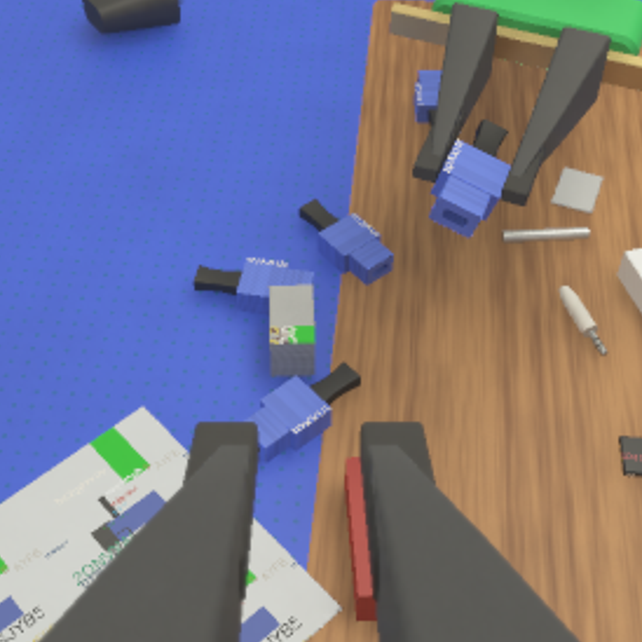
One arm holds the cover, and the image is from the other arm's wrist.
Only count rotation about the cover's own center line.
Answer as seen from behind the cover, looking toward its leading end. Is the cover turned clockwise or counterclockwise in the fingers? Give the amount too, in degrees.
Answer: counterclockwise, 16 degrees
